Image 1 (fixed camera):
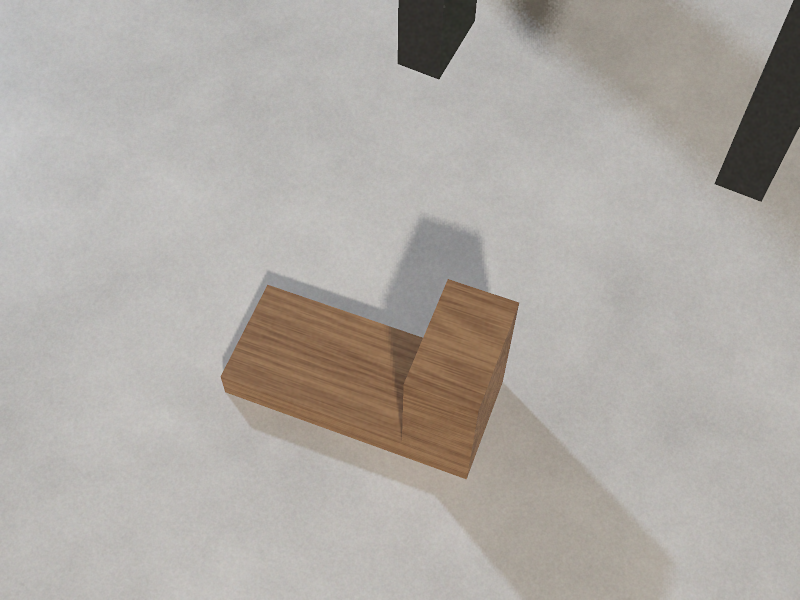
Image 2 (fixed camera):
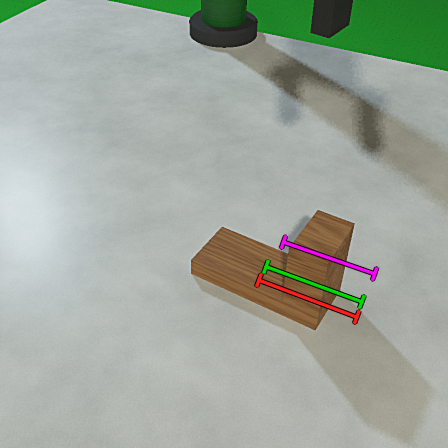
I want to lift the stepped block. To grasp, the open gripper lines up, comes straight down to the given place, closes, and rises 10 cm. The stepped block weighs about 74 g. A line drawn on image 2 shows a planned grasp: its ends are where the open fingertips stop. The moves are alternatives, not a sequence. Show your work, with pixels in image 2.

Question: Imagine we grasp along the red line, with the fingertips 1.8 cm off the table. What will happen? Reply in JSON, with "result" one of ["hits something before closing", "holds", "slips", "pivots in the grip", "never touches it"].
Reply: Open fingertips: (258, 280) and (356, 317)
Way in: clear.
The fingers overlap it by 4.7 cm from their tips.
Width at the pads: 2.7 cm
Once gripped, the pads press on it head-on.
Weight: about 74 g
Center of mass: (289, 269), 2.5 cm horizontally from the middle of where it's gripped
The pads can hold that.
Answer: {"result": "holds"}

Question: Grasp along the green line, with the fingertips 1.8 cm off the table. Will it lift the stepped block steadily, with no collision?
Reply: Open fingertips: (266, 266) and (361, 301)
Way in: clear.
The fingers overlap it by 4.7 cm from their tips.
Width at the pads: 2.7 cm
Once gripped, the pads press on it head-on.
Weight: about 74 g
Center of mass: (289, 269), 2.0 cm horizontally from the middle of where it's gripped
The pads can hold that.
Answer: Yes.
